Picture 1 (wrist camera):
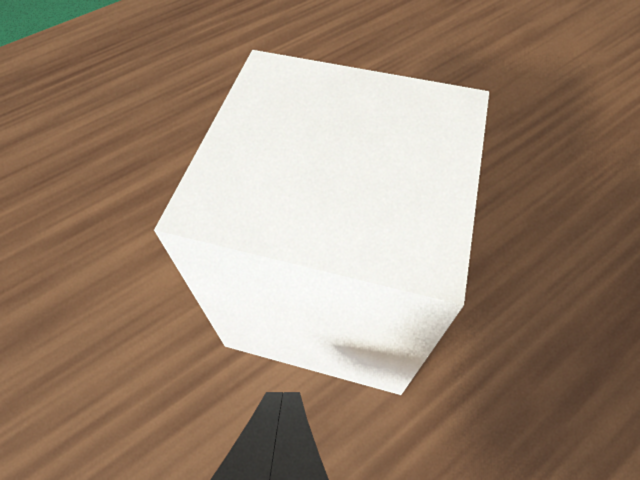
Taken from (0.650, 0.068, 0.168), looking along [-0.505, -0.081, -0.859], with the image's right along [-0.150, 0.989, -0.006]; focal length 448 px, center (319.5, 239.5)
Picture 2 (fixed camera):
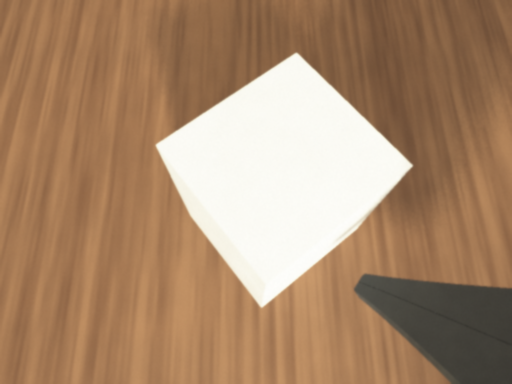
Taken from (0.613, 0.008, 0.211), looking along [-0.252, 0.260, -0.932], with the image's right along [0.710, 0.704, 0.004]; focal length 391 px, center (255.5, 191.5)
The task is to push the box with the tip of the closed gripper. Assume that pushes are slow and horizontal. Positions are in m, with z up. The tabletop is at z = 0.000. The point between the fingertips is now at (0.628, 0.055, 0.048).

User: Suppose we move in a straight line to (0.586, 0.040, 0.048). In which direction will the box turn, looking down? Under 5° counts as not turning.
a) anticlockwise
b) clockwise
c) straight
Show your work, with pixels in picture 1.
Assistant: The push goes from (283, 398) to (261, 251).
In picture 1, it goes mostly up.
The center of mass is at (334, 240). Projected to the push's height, it's at (335, 230).
The push's line passes left of the center of mass.
Pushing up, left of the center of mass, turns it clockwise.
Answer: b
